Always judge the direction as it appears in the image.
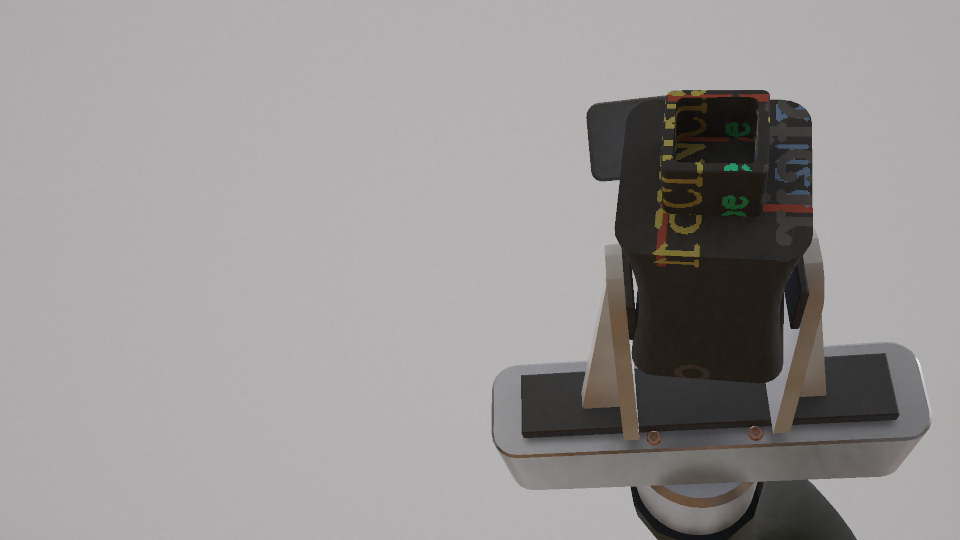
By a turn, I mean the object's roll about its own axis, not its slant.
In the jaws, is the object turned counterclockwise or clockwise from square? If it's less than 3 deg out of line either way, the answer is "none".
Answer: clockwise
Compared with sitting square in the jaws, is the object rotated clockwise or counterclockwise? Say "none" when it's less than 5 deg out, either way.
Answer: clockwise
